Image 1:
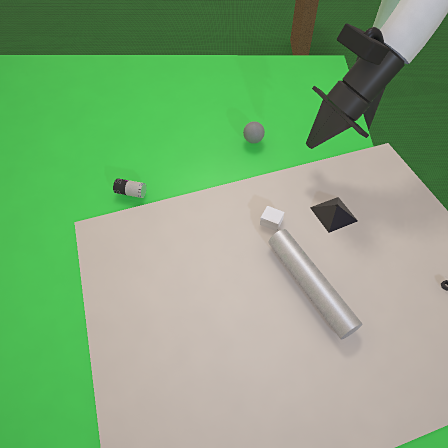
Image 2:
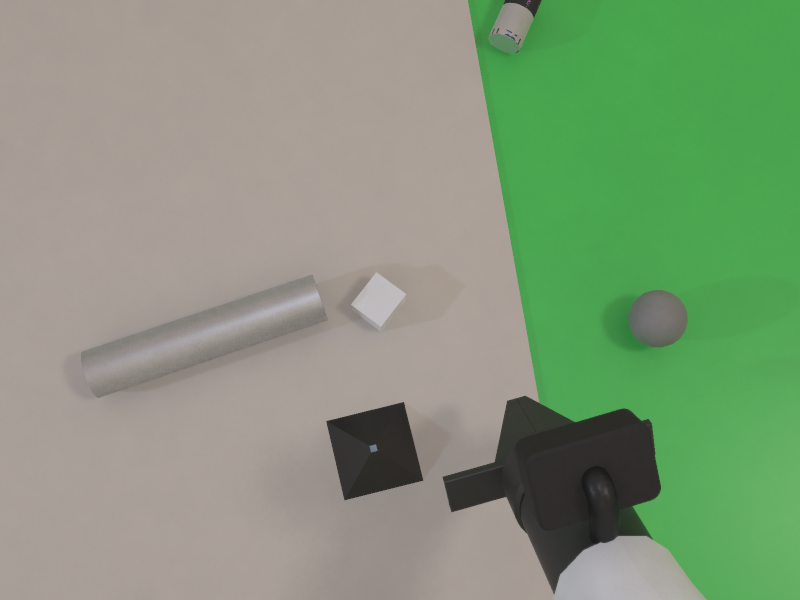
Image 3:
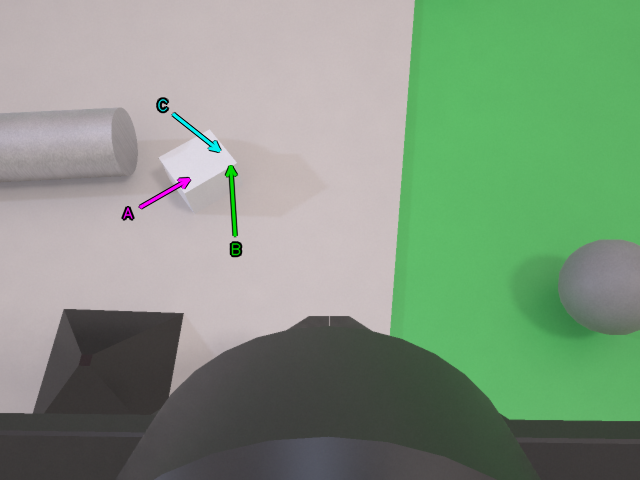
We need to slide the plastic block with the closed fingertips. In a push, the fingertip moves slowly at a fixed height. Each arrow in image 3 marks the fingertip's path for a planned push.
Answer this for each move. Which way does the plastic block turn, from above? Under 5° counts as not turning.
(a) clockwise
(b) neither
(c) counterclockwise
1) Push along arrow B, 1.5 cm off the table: c
